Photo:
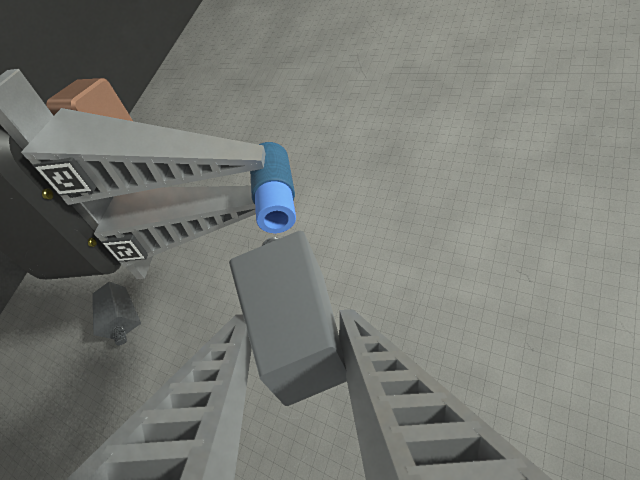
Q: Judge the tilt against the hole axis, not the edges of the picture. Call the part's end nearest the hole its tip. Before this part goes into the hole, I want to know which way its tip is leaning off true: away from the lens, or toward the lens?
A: Away from the lens
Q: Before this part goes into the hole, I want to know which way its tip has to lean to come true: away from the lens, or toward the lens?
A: Toward the lens
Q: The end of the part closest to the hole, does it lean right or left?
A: It leans left.
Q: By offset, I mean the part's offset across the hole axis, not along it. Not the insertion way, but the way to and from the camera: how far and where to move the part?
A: 3.1 mm closer to the camera
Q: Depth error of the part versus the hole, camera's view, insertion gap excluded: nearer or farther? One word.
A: farther
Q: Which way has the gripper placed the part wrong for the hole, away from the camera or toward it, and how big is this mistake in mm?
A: Away from the camera, 3.1 mm.
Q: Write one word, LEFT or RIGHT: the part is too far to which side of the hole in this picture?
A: LEFT
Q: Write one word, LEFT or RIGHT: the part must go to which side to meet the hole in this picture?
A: RIGHT
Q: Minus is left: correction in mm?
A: 2.7 mm
